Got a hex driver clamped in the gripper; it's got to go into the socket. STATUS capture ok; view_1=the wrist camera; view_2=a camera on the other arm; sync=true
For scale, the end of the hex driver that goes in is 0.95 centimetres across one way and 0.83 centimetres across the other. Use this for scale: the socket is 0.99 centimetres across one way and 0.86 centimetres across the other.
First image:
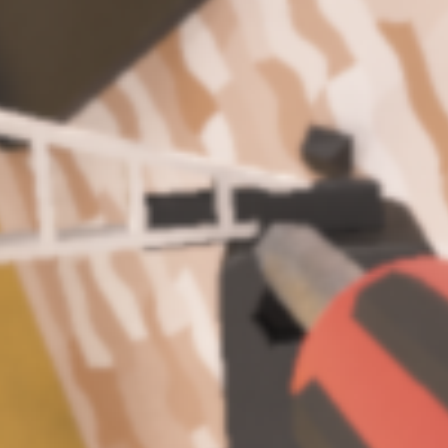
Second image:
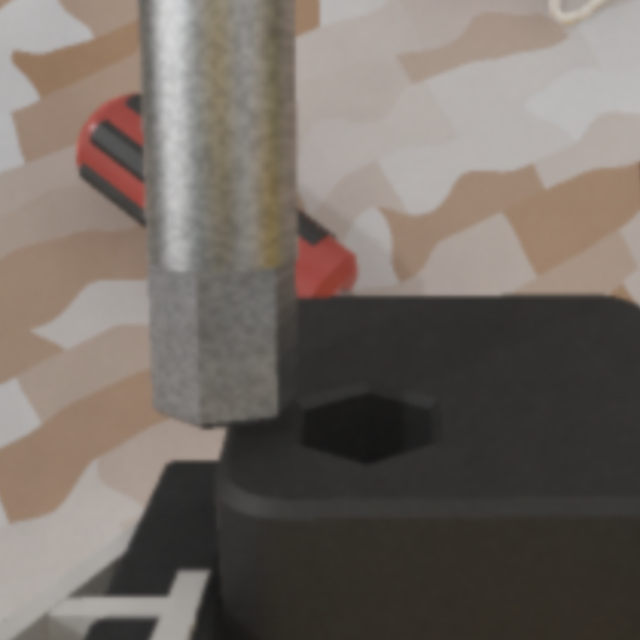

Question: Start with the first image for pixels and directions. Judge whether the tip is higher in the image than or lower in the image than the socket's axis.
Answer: Higher

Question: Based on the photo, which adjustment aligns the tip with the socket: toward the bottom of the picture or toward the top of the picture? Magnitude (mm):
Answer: 9.1 mm down

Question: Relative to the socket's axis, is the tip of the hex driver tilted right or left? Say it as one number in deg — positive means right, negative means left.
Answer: -10

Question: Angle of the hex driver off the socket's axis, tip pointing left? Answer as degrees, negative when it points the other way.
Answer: 10

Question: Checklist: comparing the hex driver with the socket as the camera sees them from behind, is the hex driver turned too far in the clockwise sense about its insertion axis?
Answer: Yes

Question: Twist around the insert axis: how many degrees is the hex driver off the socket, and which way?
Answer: 12°, clockwise
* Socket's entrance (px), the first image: (289, 315)
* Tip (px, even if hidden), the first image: (286, 253)
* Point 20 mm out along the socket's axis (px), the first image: (290, 349)
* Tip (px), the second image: (226, 408)
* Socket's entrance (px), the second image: (366, 419)
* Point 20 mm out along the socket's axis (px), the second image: (363, 118)
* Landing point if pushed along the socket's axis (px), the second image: (227, 420)
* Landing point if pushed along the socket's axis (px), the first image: (286, 251)

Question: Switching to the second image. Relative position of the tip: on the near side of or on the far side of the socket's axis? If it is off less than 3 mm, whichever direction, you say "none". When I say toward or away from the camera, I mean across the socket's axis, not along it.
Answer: none
